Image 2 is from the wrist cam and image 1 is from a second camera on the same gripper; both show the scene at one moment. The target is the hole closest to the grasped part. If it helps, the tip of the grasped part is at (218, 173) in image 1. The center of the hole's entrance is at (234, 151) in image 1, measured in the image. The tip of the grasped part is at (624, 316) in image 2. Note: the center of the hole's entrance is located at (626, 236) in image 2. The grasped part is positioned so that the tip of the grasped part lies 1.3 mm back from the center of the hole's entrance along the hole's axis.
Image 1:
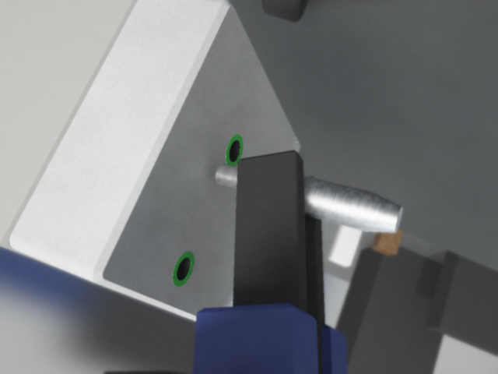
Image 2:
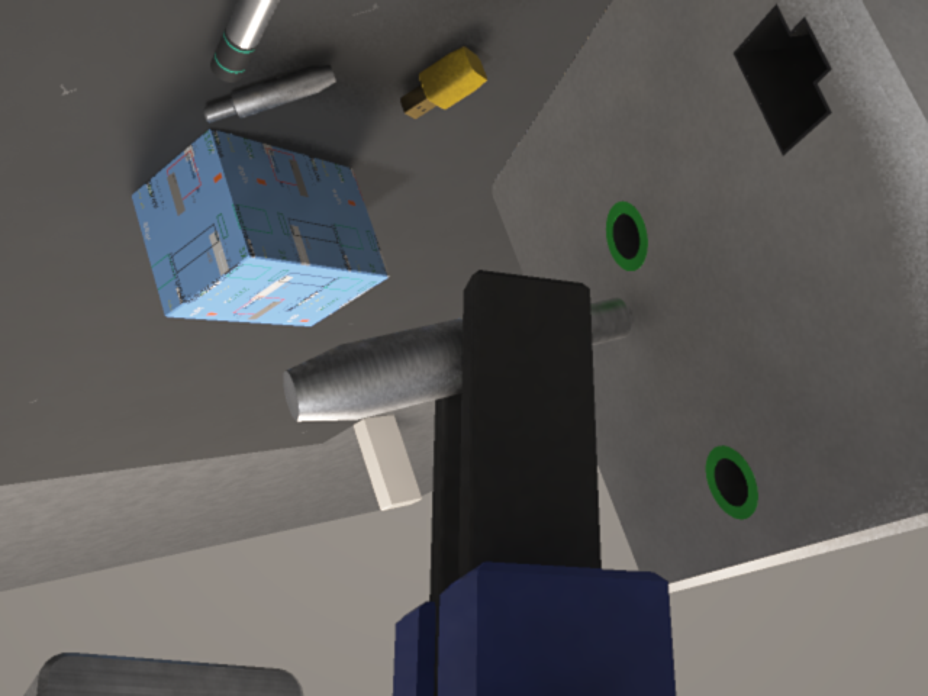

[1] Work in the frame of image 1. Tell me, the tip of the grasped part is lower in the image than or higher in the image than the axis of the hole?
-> lower
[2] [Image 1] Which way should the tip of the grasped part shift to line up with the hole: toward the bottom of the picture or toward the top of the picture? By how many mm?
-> up, 7 mm
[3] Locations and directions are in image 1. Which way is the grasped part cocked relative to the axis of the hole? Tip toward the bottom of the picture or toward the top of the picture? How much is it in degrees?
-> 0°
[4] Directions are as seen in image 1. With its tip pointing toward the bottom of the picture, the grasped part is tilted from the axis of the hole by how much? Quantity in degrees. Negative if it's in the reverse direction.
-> 0
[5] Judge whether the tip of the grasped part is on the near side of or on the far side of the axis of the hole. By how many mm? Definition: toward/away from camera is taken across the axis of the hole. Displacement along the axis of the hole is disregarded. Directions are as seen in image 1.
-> near side, 8 mm
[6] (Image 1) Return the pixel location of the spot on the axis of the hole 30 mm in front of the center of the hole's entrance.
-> (339, 176)
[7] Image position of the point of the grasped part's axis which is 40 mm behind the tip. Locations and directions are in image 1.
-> (370, 212)
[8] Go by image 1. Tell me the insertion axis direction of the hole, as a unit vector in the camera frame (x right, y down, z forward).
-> [-0.88, -0.24, 0.41]
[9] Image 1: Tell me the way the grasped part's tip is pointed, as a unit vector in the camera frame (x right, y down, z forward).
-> [-0.88, -0.24, 0.40]
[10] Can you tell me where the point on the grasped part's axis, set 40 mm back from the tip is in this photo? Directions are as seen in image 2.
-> (342, 383)
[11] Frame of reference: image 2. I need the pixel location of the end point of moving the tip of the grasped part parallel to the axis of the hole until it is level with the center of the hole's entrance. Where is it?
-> (632, 314)
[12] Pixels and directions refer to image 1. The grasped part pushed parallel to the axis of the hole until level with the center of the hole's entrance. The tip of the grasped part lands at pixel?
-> (214, 171)
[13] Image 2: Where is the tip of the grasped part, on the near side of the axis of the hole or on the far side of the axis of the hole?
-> far side
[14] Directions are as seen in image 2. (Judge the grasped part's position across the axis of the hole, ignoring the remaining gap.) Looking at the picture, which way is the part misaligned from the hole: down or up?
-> Down
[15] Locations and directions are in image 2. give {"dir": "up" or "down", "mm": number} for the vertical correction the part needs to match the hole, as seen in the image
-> {"dir": "up", "mm": 10}
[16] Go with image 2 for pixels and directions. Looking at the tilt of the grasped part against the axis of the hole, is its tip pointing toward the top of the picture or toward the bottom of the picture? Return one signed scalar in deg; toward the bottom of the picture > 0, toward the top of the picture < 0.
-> 0
